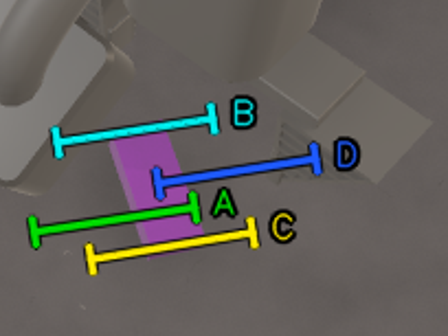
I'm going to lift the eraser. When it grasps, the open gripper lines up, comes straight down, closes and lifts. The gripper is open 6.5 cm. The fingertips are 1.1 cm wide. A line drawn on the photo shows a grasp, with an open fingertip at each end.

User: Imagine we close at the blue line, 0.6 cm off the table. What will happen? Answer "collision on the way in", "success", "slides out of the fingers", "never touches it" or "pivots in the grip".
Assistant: collision on the way in
